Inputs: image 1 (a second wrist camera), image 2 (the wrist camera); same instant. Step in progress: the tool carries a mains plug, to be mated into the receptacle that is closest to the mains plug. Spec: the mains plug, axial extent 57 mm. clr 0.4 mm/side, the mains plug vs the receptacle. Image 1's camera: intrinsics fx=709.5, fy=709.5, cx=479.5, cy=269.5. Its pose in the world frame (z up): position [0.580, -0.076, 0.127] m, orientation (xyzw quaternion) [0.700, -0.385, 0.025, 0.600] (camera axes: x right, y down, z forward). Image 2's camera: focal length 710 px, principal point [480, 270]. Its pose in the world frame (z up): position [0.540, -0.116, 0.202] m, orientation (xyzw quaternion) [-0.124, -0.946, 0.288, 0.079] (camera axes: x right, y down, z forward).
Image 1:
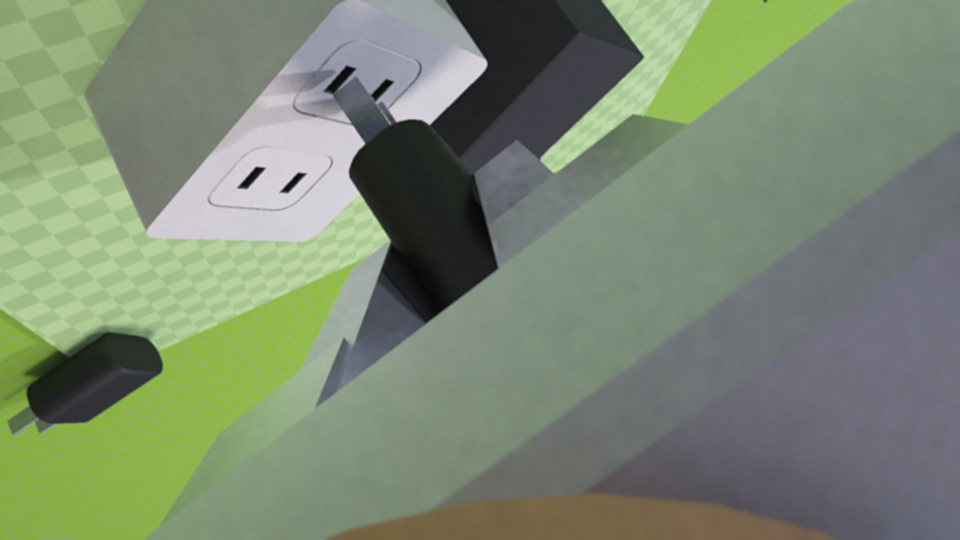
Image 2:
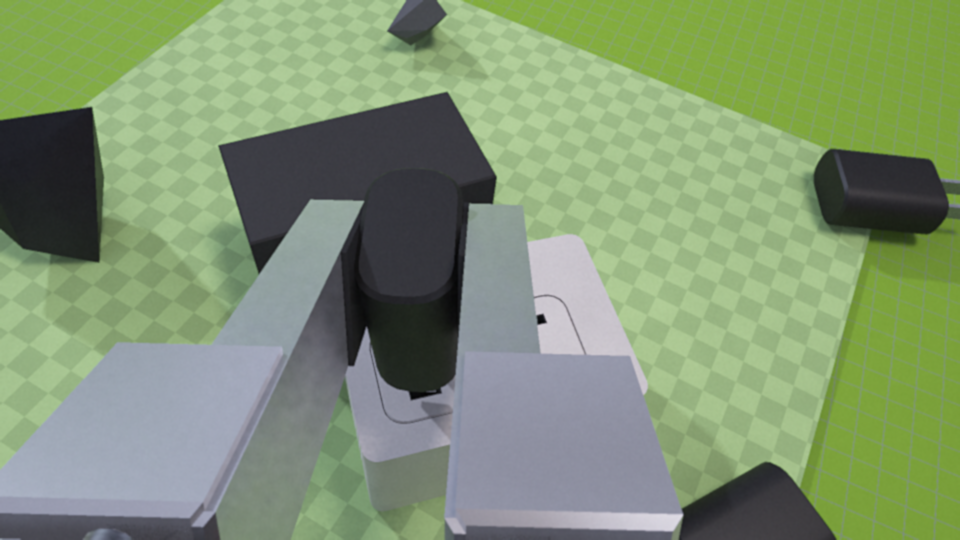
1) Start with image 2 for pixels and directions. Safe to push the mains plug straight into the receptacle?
Not yet. Swing the mains plug's rear end 3.6° right, pivoting on its tip. Twist it 18.0° counterclockwise, as seen from its rear end. Move the mains plug 1.5 mm left. Then guide it straight in.
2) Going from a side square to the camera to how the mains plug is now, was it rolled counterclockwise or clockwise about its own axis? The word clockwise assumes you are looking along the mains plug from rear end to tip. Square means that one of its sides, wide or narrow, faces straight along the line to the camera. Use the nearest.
clockwise
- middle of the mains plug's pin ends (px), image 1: [359, 98]
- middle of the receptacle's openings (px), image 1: [360, 86]
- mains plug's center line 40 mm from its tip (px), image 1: [459, 244]
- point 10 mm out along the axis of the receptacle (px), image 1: [381, 122]
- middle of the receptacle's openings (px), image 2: [419, 368]
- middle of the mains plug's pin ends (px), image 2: [425, 365]
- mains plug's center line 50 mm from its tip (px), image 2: [412, 250]
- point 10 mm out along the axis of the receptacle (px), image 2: [419, 349]
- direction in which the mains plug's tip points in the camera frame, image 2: [-0.02, 0.55, 0.84]
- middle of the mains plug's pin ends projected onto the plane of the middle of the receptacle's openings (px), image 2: [424, 370]
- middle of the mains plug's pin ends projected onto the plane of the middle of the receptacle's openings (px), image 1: [353, 90]
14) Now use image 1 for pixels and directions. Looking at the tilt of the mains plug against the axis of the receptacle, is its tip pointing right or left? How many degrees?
left, 3.3°
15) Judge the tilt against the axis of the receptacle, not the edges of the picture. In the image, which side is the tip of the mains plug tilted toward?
Left
